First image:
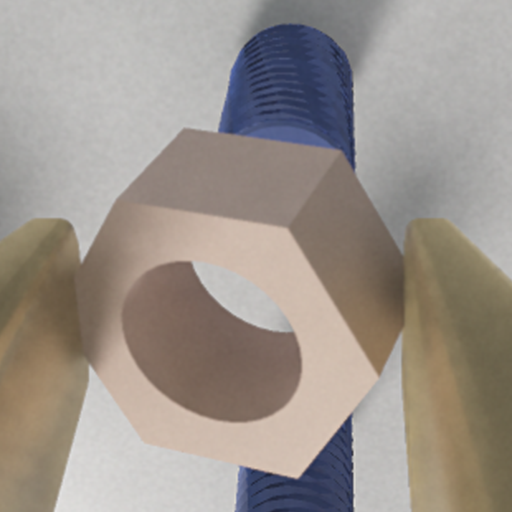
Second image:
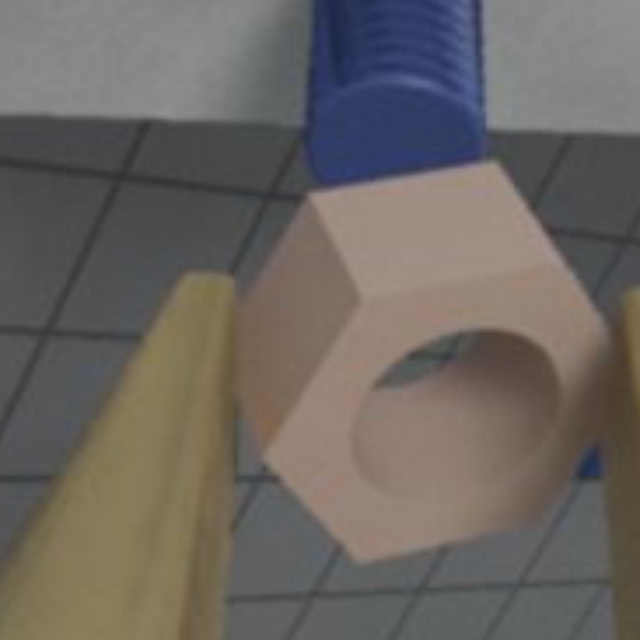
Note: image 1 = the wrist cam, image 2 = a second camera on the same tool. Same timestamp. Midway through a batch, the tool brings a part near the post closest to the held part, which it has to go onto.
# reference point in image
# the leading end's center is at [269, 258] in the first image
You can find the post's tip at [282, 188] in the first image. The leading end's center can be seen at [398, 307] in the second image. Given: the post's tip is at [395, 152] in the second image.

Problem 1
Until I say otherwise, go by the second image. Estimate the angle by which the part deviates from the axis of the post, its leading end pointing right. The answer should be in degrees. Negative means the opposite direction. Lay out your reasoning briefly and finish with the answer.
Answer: Leading end at [398, 307]
10 mm back along its center line: [455, 415]
If it were straight, that would be at [397, 430]
The difference has a component of 58.4 px right
At about 18.07 px/mm, that's 58.4 / 18.07 = 3.2 mm
Its back end leans asin(3.2 / 10) = 19° that way, so its leading end points left
Answer: -19
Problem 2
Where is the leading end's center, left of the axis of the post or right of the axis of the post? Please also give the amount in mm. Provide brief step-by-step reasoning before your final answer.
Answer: Leading end at [398, 307], post at [395, 152]
Gap along the axis ≈ 13.4 mm
Pushed straight on, it lands at [400, 165]
Its miss has a component of 6.0 px right
Scale that way ≈ 15.62 px/mm
Offset = 6.0 / 15.62 = 0.4 mm
Answer: Right, 0.4 mm
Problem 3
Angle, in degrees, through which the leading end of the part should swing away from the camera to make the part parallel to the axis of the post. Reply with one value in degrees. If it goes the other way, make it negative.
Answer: -4
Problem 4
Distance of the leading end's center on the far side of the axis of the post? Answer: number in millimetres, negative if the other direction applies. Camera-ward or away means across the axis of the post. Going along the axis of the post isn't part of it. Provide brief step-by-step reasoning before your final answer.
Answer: The second image: leading end at [398, 307], post at [395, 152]
The first image: leading end at [269, 258], post at [282, 188]
Let g be the gap along the axis, d the offset away from the second image's camera, and s the offset to the right in the second image
s ≈ 0.4 mm
In the second image it looks 9.2 mm out along the axis: 0.62 g + 0.78 d = 9.2
In the first image it looks 4.9 mm out along the axis: 0.44 g - 0.89 d + 0.11 s = 4.9
Solving: g = 13.4 mm, d = 1.2 mm
Answer: 1.2
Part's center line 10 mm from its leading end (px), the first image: [211, 342]
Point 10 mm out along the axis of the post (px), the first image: [277, 249]
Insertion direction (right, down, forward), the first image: [0.00, -0.41, 0.91]
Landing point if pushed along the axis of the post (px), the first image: [277, 176]
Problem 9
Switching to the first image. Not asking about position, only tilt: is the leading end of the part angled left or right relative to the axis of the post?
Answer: Right
